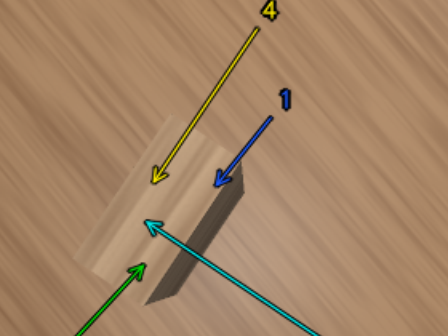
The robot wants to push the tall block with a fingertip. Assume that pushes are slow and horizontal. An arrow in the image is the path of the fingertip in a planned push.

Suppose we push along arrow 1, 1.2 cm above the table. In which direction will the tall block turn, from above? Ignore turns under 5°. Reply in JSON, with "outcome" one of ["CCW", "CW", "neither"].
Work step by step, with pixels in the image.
The push goes from (270, 117) to (216, 185).
In the image, it goes mostly down.
The center of mass is at (174, 219). Projected to the push's height, it's at (183, 225).
The push's line passes through the center of mass.
Pushing down, through the center of mass, slides it with almost no turn.
Answer: {"outcome": "neither"}
